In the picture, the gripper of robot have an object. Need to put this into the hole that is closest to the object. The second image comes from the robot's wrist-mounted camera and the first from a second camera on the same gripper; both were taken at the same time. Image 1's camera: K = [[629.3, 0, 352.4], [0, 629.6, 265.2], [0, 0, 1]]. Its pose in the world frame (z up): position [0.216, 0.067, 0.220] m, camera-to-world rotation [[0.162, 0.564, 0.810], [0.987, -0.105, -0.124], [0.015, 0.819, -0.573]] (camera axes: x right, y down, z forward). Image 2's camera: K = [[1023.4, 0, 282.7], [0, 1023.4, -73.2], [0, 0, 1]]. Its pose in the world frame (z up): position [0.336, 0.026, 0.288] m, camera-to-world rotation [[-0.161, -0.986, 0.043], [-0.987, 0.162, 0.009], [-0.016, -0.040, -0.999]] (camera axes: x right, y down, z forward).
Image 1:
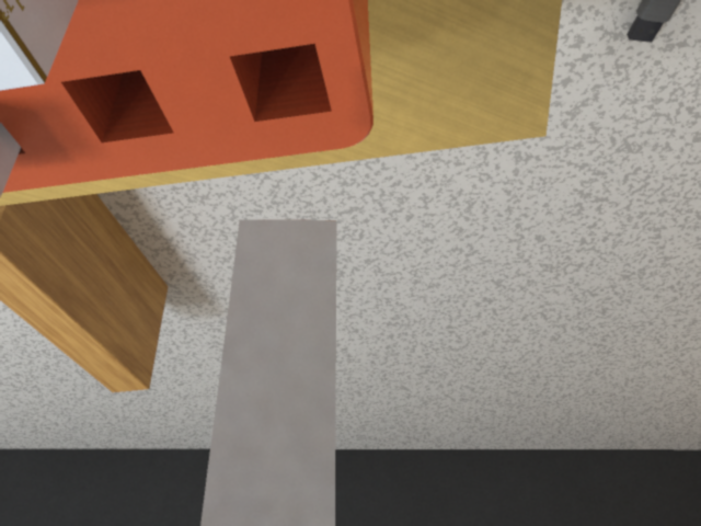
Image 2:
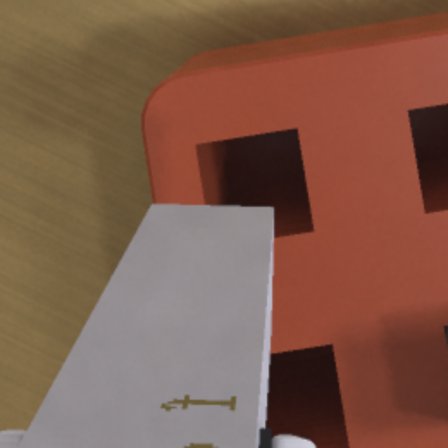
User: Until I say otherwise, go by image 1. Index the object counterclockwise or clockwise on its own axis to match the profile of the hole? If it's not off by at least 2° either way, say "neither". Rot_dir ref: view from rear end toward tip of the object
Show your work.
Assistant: Across its tip, its midline runs from (249, 246) to (332, 247)
Matched to the hole, that would run from (250, 251) to (332, 242)
So it's rolled about 11° clockwise
=> counterclockwise
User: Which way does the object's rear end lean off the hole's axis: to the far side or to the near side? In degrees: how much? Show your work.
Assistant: Tip at (291, 247)
30 mm back along its center line: (281, 412)
If it were straight, that would be at (282, 414)
The difference has a component of 1.9 px to the near side
At about 2.66 px/mm, that's 1.9 / 2.66 = 0.7 mm
Its rear end leans asin(0.7 / 30) = 1° that way, so its tip points to the far side
=> 1° to the near side
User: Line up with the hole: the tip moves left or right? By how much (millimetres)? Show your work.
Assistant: Tip at (291, 247), hole at (282, 85)
Gap along the axis ≈ 43.3 mm
Pushed straight in, it lands at (299, 82)
Its miss has a component of 16.4 px right
Scale that way ≈ 4.76 px/mm
Offset = 16.4 / 4.76 = 3.4 mm
=> 3.4 mm left
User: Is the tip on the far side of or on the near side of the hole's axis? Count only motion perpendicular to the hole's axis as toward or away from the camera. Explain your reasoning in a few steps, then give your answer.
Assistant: Image 1: tip at (291, 247), hole at (282, 85)
Image 2: tip at (211, 265), hole at (254, 187)
Let g be the gap along the axis, d the offset away from image 1's camera, and s the offset to the right in image 1
s ≈ 3.4 mm
In image 1 it looks 26.5 mm out along the axis: 0.63 g + 0.77 d - 0.02 s = 26.5
In image 2 it looks 10.5 mm out along the axis: 0.21 g - 0.97 d + 0.07 s = 10.5
Solving: g = 43.6 mm, d = -1.1 mm
=> near side
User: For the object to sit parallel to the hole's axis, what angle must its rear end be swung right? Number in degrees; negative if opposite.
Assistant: 0
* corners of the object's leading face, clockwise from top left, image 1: (244, 219), (332, 220), (332, 271), (253, 271)
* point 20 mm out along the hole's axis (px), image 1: (277, 152)
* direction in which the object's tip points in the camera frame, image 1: [-0.01, -0.81, 0.59]
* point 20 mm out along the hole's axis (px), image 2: (248, 216)
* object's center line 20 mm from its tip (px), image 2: (196, 323)
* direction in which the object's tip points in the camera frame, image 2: [0.01, 0.02, 1.00]
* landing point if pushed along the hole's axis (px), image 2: (233, 191)
